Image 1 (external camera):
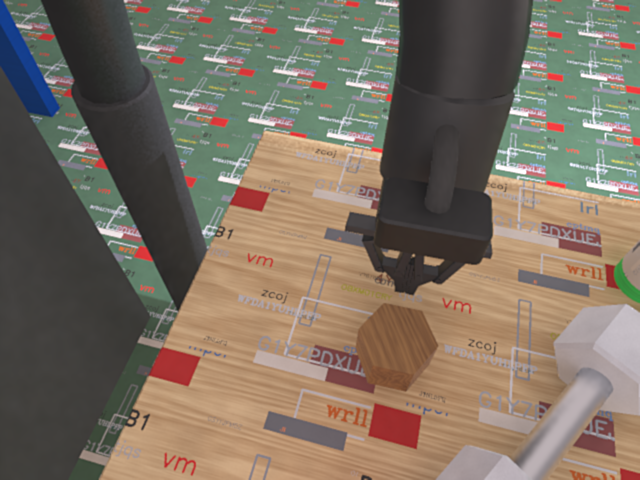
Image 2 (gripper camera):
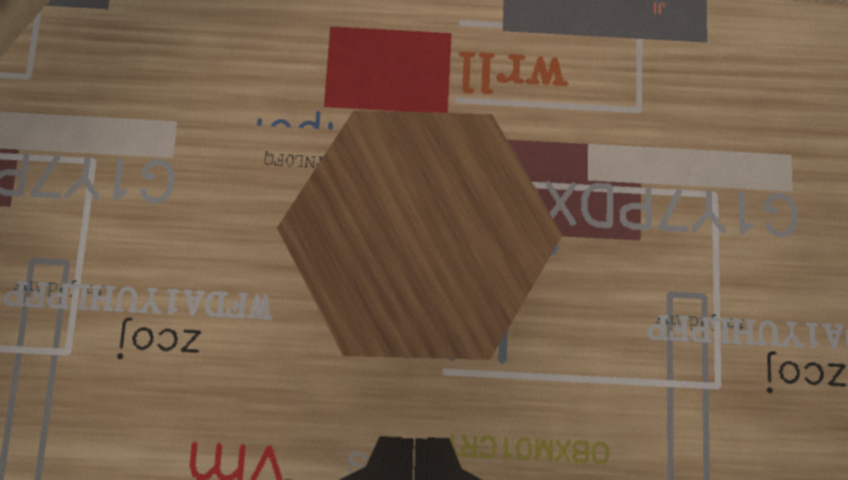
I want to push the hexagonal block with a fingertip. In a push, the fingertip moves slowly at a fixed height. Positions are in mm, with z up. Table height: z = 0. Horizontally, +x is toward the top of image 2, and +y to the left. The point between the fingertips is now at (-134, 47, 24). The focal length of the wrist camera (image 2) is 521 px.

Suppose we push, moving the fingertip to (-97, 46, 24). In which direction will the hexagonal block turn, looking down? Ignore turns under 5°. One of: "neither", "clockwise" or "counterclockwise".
neither

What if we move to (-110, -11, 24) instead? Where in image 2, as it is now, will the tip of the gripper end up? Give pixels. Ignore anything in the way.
(665, 347)

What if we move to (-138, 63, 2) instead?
(352, 450)
